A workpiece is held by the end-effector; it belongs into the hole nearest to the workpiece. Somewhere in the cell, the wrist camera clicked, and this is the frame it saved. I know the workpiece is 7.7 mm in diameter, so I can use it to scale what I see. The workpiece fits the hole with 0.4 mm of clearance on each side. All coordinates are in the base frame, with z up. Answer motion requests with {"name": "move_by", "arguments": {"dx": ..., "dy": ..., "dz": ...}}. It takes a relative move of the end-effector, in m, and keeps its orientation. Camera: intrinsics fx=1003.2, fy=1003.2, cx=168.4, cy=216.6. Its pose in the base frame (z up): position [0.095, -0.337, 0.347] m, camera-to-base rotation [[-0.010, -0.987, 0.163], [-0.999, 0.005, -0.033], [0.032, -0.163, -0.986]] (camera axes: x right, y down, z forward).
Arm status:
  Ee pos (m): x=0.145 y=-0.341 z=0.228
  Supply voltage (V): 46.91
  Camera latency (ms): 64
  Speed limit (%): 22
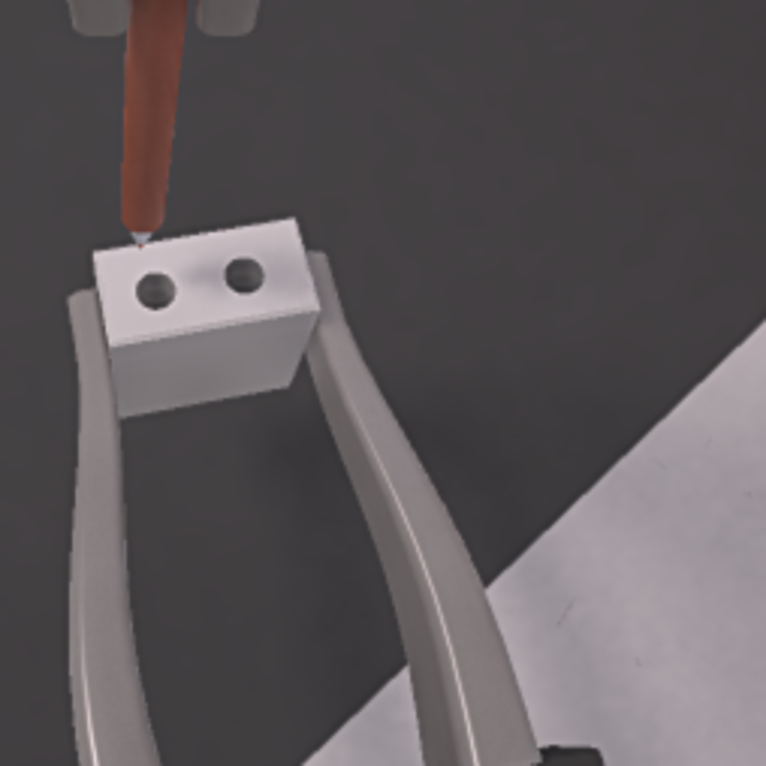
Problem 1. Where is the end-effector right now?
x=0.145 y=-0.341 z=0.228
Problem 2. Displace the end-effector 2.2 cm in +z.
{"name": "move_by", "arguments": {"dx": 0.000, "dy": 0.000, "dz": 0.022}}
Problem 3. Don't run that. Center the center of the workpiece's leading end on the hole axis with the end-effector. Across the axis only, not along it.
{"name": "move_by", "arguments": {"dx": -0.003, "dy": -0.003, "dz": 0.001}}
